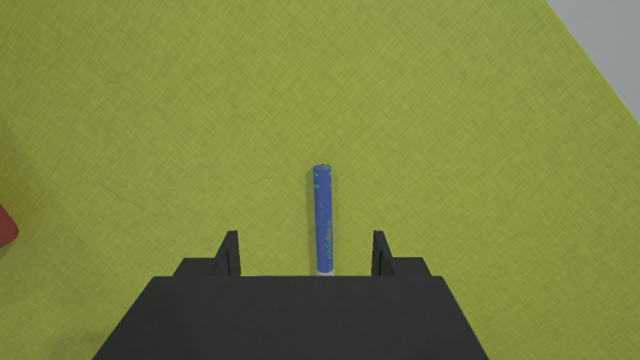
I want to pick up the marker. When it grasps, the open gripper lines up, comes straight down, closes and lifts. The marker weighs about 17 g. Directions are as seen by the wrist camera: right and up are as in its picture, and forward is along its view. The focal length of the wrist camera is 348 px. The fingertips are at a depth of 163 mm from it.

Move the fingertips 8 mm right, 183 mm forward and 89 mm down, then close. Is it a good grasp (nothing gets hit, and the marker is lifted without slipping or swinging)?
Yes.

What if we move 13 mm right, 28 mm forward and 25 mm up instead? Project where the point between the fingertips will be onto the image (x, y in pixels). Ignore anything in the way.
(331, 195)

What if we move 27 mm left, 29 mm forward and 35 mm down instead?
(259, 305)

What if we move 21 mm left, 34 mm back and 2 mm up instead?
(245, 266)

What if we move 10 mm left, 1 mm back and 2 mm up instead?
(284, 247)
